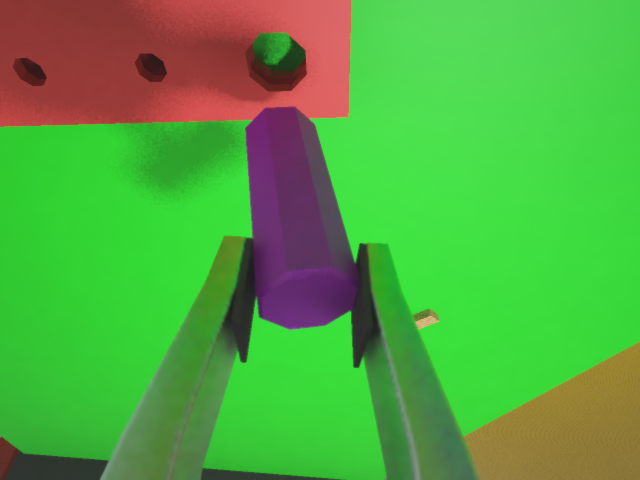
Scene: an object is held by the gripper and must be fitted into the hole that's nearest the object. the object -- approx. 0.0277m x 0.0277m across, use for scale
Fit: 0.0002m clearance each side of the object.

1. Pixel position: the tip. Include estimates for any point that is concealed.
(280,136)

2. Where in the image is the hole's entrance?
(276,63)

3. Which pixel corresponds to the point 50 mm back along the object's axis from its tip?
(295,223)

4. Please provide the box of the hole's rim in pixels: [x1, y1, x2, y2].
[245, 32, 306, 91]

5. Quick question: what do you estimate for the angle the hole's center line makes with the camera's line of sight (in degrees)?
26°

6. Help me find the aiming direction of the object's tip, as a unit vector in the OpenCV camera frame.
[-0.15, -0.72, 0.67]

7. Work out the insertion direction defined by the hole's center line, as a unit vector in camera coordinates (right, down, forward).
[0.03, -0.74, 0.67]

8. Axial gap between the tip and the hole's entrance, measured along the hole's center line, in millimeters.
47 mm

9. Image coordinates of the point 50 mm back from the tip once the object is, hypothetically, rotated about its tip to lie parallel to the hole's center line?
(267,226)

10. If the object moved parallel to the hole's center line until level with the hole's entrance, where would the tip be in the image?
(288,80)

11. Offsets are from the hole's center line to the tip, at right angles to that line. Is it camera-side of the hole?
No.

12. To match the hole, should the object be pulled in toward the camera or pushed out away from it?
Pulled in

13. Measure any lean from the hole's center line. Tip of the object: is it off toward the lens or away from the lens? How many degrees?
Away from the lens, 3°

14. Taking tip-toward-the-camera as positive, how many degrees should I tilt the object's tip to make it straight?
3 degrees

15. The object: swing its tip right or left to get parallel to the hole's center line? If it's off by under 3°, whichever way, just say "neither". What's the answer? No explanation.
Right

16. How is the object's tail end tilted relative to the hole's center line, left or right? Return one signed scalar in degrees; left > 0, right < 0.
-10

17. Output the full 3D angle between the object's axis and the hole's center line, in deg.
10°
